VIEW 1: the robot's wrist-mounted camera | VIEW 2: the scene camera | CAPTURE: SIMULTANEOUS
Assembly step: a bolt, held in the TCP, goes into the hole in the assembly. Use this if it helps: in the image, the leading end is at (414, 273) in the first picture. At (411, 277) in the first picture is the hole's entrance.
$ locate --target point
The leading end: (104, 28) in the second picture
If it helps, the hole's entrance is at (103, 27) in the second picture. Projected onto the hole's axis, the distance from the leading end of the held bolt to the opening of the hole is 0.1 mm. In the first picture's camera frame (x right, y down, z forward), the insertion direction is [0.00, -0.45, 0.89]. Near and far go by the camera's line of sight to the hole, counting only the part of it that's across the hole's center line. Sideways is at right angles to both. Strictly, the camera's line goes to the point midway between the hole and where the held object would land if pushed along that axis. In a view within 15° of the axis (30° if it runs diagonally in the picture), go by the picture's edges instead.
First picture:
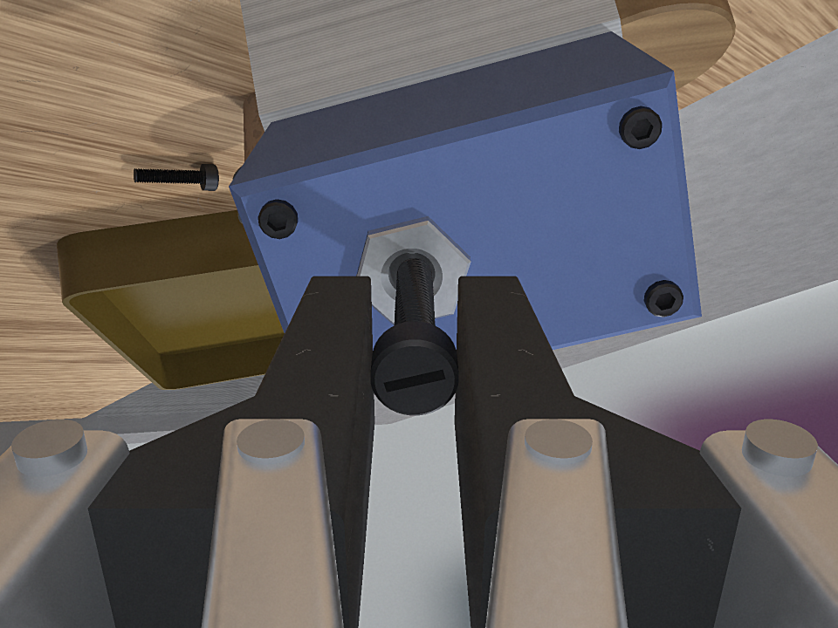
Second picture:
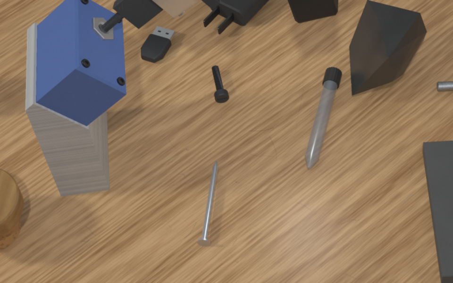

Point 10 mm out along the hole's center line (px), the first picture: (411, 309)
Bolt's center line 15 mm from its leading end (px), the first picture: (414, 324)
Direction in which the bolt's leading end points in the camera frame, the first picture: [0.00, -0.45, 0.89]
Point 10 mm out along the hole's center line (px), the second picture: (114, 18)
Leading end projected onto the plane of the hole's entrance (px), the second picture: (104, 28)
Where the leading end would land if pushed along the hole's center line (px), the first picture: (414, 273)

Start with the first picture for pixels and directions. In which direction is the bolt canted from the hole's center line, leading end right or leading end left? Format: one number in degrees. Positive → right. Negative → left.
0.0

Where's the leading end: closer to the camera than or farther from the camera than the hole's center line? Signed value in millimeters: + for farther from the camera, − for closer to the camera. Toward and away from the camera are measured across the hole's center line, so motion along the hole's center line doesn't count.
-0.6

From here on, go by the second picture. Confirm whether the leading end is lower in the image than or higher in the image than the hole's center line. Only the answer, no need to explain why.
Lower

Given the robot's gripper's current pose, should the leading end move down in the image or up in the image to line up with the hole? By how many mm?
0.7 mm up
